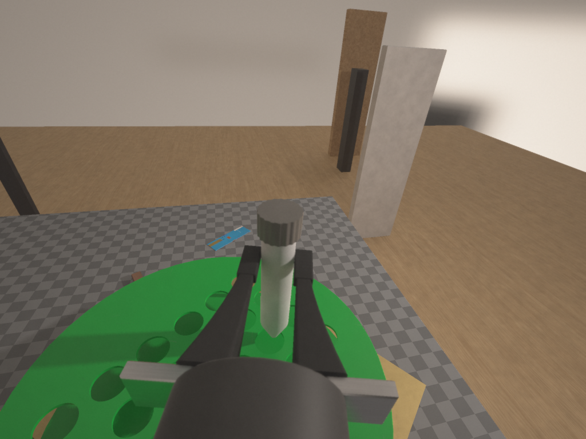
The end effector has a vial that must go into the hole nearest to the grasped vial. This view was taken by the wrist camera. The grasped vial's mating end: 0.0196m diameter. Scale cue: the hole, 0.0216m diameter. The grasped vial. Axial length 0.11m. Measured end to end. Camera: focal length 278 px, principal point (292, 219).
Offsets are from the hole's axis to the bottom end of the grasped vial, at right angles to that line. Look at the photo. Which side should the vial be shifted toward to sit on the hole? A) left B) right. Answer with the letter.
A
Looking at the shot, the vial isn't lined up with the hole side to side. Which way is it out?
Right
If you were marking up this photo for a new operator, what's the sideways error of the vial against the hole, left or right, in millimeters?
Right, 2.8 mm
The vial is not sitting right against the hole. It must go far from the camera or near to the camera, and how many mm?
Near to the camera, by 2.9 mm.
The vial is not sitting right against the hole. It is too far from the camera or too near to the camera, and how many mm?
Too far from the camera, by 2.9 mm.
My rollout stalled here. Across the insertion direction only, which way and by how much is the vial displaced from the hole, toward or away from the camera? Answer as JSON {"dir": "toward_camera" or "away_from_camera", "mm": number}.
{"dir": "away_from_camera", "mm": 2.9}
